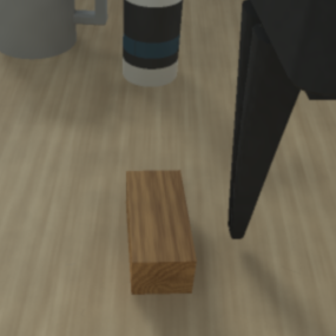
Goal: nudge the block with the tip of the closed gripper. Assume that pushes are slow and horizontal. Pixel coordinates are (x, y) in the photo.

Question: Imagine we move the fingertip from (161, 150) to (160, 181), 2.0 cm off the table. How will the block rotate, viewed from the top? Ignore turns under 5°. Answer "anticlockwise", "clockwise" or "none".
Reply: none
